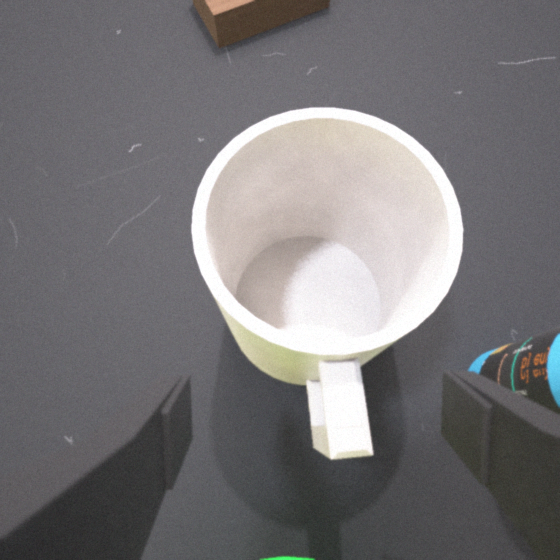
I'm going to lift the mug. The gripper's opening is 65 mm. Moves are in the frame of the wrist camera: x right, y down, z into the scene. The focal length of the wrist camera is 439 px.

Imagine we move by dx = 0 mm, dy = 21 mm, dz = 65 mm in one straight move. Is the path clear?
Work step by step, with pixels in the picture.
Path of the gripper's tip: (316, 404) to (303, 411)
Height above the table: 102 mm to 34 mm
Nothing is in the way.
Answer: Yes

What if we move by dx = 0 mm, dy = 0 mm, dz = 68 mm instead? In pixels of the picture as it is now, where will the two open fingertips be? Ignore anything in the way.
(224, 359) and (380, 356)

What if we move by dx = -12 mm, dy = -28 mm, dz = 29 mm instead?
(173, 294) and (371, 291)

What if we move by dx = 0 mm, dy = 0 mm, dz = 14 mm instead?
(201, 392) and (424, 389)

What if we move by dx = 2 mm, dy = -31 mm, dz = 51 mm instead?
(223, 285) and (395, 282)

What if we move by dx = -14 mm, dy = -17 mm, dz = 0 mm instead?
(136, 339) and (386, 335)

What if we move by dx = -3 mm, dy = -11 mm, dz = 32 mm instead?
(202, 345) and (397, 342)

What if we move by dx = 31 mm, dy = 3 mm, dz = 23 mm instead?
(305, 395) and (513, 392)

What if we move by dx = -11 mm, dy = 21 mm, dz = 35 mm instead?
(179, 438) and (370, 435)
